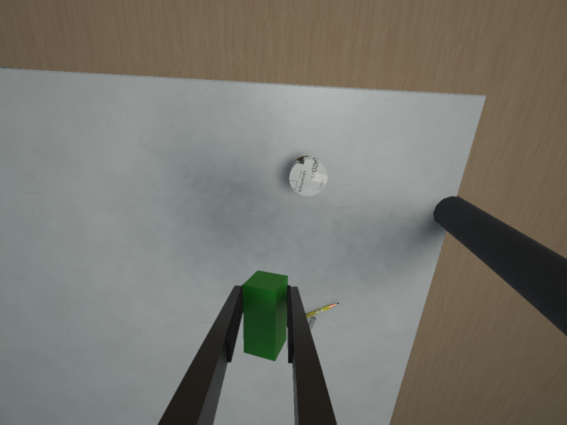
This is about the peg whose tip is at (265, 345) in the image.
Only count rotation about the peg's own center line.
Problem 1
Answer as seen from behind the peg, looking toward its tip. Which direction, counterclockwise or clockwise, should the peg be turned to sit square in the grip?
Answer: Counterclockwise
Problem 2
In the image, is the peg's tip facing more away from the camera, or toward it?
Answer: Away
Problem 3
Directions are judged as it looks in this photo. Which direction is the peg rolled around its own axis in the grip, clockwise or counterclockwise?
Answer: Clockwise
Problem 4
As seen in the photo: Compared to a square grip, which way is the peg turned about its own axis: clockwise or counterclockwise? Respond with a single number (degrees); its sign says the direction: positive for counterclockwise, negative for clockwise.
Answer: -20
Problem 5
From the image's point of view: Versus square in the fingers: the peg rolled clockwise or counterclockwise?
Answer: Clockwise
